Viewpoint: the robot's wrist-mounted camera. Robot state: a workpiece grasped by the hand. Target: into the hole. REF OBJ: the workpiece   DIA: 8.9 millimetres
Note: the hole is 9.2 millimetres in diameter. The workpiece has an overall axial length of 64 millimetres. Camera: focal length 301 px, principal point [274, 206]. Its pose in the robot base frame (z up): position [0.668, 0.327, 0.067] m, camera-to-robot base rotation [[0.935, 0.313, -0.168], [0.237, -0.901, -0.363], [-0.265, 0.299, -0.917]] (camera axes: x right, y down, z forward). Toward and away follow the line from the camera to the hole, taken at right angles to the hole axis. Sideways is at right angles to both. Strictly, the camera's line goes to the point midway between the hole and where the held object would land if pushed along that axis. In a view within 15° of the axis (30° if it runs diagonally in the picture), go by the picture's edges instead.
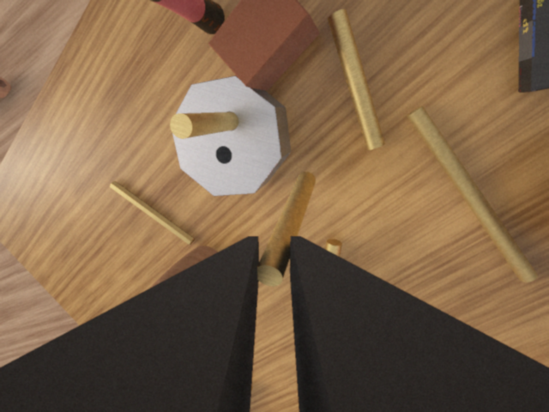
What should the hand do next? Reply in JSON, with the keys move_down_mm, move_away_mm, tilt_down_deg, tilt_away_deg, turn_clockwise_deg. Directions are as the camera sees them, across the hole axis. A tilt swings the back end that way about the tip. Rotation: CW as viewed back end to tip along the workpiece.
{"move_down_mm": -31.5, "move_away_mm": 31.5, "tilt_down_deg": -12, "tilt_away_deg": -9, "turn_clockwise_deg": 0}
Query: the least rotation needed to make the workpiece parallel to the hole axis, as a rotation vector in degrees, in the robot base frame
[-15, -3, 0]
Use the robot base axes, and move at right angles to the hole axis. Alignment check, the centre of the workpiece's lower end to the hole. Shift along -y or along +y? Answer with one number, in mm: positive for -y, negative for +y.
1
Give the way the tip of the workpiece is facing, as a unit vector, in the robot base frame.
[-0.05, 0.25, -0.97]
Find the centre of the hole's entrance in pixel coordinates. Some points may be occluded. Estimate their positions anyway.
[223, 155]
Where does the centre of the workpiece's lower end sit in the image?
[306, 180]
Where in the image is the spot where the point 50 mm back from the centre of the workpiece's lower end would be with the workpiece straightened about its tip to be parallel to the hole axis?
[280, 214]
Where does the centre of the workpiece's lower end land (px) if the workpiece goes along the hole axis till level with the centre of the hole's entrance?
[307, 178]
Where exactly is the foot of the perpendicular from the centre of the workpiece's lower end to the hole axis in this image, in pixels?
[221, 155]
